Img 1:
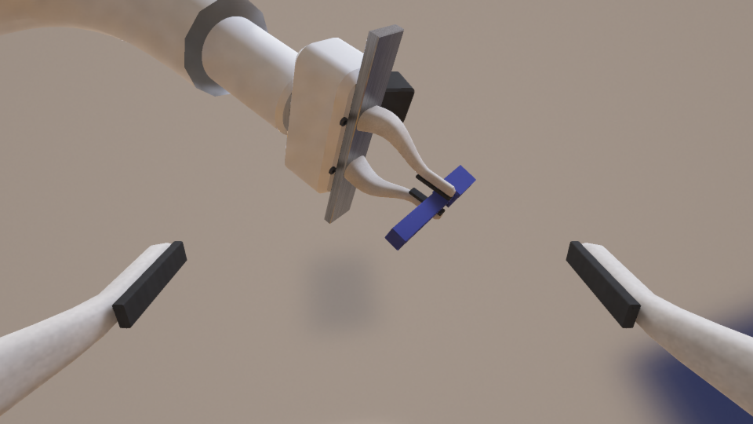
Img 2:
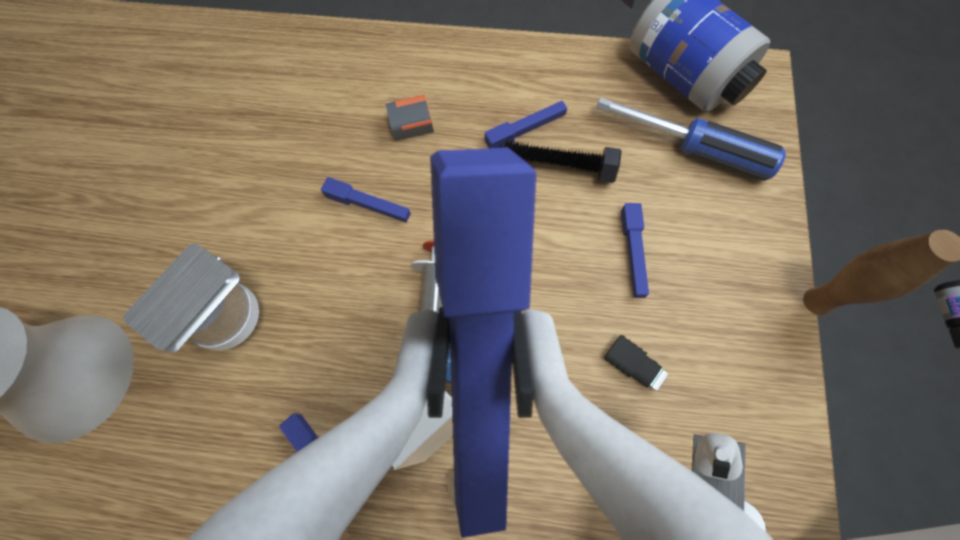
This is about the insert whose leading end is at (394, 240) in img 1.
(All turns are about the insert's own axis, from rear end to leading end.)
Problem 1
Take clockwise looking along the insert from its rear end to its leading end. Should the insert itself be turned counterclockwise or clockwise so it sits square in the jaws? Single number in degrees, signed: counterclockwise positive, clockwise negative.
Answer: -11

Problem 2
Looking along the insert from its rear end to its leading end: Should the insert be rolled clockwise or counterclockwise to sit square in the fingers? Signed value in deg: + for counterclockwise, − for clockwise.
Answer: -11

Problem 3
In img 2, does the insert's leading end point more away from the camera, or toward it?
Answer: Away
